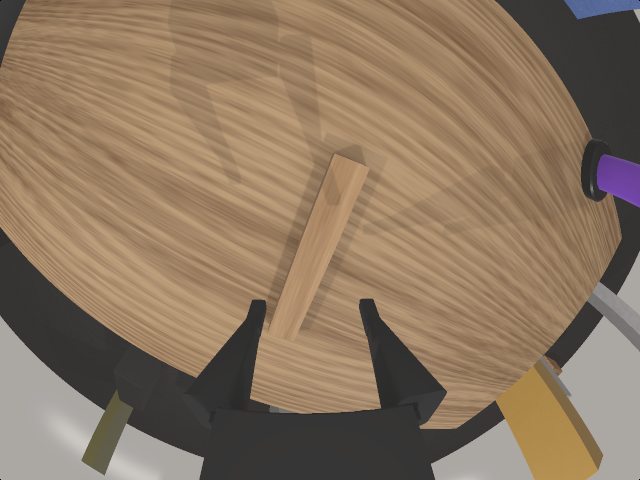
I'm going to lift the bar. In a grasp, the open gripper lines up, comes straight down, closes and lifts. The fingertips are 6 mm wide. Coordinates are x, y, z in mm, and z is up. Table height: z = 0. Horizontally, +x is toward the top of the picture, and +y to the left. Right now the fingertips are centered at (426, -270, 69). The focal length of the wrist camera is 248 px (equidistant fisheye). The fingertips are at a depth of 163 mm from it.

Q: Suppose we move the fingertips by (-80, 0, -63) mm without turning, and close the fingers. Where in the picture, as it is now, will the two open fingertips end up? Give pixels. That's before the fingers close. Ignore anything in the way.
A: (283, 327) and (342, 326)

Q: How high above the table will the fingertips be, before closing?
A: 6 mm

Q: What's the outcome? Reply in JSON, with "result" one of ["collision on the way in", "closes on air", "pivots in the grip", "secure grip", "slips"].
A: {"result": "collision on the way in"}
